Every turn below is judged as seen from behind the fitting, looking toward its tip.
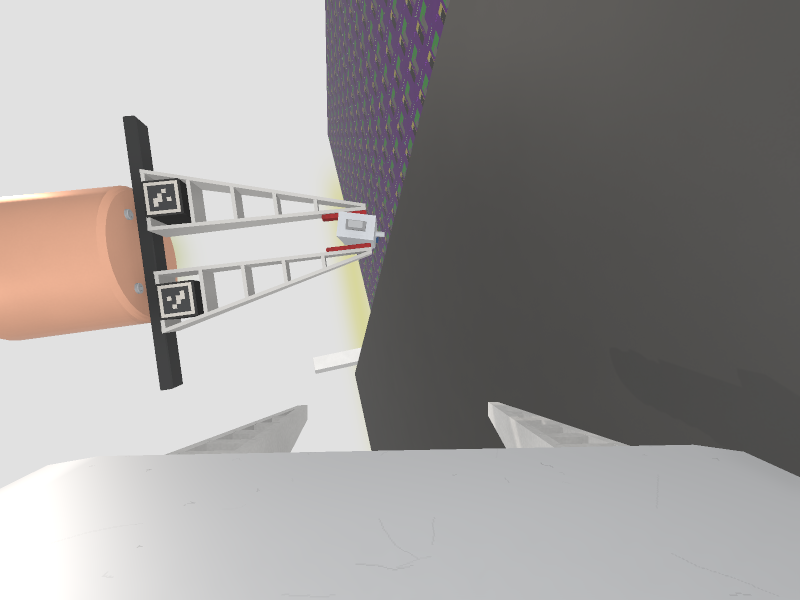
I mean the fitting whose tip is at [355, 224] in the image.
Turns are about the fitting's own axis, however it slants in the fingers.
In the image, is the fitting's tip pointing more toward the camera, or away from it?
toward

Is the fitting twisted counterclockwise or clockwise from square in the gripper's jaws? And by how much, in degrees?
counterclockwise, 14.0°
